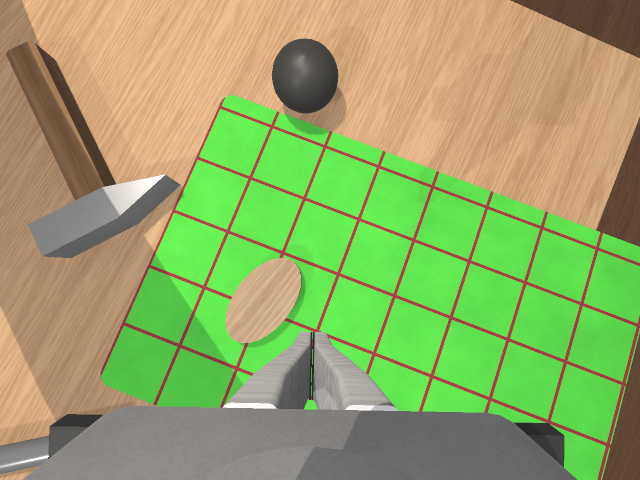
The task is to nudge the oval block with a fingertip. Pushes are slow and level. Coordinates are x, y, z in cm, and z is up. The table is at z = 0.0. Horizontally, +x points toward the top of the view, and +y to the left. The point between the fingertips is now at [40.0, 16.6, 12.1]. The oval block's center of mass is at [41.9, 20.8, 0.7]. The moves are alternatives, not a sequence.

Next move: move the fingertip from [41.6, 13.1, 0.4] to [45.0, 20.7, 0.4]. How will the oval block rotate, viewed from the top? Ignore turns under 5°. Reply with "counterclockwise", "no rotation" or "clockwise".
counterclockwise

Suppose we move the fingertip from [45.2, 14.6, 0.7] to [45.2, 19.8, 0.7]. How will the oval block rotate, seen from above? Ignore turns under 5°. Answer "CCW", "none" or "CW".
CCW

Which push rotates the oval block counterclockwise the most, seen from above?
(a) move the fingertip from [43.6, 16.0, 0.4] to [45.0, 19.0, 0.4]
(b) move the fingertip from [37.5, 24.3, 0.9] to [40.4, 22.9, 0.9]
(a)

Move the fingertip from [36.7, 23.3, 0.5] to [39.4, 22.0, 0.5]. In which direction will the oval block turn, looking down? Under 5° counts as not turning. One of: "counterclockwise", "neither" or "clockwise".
neither

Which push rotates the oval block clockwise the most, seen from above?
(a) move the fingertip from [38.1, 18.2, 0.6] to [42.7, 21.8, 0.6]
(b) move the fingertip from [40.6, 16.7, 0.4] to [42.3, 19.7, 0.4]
(a)

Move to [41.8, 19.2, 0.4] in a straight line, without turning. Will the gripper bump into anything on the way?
Yes.

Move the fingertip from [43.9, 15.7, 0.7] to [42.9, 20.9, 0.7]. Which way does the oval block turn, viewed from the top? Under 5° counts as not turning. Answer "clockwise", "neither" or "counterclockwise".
counterclockwise

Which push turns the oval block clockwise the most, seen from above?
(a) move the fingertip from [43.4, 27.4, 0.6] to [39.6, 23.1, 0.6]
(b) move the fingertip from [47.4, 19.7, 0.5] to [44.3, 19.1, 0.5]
(b)

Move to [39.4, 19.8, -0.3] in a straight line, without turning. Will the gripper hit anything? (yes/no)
yes

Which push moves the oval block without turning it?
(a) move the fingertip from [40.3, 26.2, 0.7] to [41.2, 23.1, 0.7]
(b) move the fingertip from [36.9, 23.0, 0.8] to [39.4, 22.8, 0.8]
(a)
